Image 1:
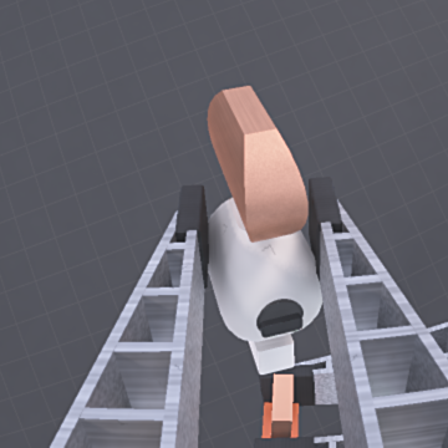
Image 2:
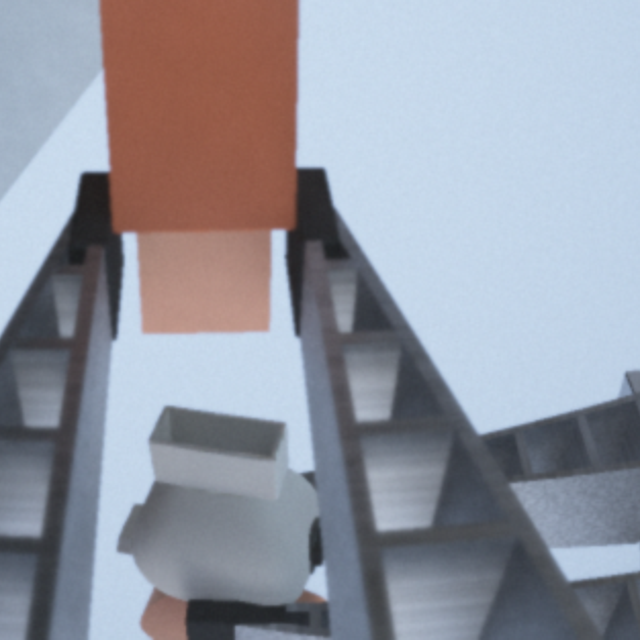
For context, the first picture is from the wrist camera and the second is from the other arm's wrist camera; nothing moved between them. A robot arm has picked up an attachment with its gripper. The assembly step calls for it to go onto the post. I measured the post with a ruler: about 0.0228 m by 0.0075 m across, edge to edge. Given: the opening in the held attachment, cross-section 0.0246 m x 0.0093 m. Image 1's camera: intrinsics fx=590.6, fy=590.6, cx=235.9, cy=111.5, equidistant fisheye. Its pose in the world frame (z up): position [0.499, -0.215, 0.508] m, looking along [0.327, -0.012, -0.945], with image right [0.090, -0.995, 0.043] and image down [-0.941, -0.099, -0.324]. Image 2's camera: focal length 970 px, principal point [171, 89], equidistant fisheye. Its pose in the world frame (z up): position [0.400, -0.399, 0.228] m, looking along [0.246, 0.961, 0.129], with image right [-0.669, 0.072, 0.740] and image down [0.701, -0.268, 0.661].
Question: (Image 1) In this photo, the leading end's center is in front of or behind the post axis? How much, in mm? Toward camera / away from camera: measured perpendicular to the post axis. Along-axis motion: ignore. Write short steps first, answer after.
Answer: Image 1: leading end at [266, 341], post at [282, 396]
Image 2: leading end at [217, 431], post at [205, 321]
Let g be the gap along the axis, d the offset away from image 1's camera, and s the offset to the right in image 1
s ≈ -6.7 mm
In image 1 it looks 18.6 mm out along the axis: 0.62 g + 0.79 d + 0.02 s = 18.6
In image 2 it looks 23.1 mm out along the axis: 0.82 g + 0.58 s = 23.1
Solving: g = 32.9 mm, d = -2.1 mm
So: 2.1 mm in front
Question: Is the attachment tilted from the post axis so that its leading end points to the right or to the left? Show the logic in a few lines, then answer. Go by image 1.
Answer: Leading end at [266, 341]
50 mm back along its center line: [257, 228]
If it were straight, that would be at [269, 221]
The difference has a component of 11.7 px to the left
At about 3.52 px/mm, that's 11.7 / 3.52 = 3.3 mm
Its back end leans asin(3.3 / 50) = 4° that way, so its leading end points to the right
So: Right
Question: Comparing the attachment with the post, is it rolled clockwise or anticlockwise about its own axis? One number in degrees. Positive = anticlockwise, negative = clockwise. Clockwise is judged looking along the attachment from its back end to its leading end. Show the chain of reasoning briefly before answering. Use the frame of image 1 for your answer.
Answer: Across its leading end, its midline runs from [249, 345] to [283, 337]
Matched to the post, that would run from [249, 341] to [283, 341]
So it's rolled about 17° anticlockwise
So: 17
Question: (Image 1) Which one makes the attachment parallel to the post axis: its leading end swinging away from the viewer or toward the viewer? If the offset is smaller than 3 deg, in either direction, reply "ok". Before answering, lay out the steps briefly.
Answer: Leading end at [266, 341]
50 mm back along its center line: [257, 228]
If it were straight, that would be at [269, 221]
The difference has a component of 6.9 px toward the viewer
At about 2.03 px/mm, that's 6.9 / 2.03 = 3.4 mm
Its back end leans asin(3.4 / 50) = 4° that way, so its leading end points away from the viewer
So: Toward
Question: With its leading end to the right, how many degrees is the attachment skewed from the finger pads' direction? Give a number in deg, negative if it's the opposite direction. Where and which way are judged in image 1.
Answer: 1
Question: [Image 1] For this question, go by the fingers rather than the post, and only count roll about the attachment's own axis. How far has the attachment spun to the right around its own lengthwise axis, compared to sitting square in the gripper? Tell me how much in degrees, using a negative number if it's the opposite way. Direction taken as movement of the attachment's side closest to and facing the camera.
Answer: 13
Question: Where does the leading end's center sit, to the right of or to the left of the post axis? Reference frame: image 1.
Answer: Left
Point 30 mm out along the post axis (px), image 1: [286, 343]
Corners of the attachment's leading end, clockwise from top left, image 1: [240, 317], [272, 310], [294, 367], [259, 375]
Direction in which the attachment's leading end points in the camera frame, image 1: [0.08, 0.88, 0.47]
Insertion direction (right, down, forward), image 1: [0.01, 0.91, 0.41]
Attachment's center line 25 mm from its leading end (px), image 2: [225, 508]
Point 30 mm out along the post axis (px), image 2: [207, 443]
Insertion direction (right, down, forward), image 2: [-0.03, -0.93, -0.37]
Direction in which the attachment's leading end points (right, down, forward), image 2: [-0.10, -0.90, -0.43]
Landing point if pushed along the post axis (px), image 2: [216, 300]
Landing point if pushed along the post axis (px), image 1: [264, 400]
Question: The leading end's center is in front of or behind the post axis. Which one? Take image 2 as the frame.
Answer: Behind
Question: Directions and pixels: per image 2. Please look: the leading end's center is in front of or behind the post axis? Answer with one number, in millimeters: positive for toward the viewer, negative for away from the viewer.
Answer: -6.8
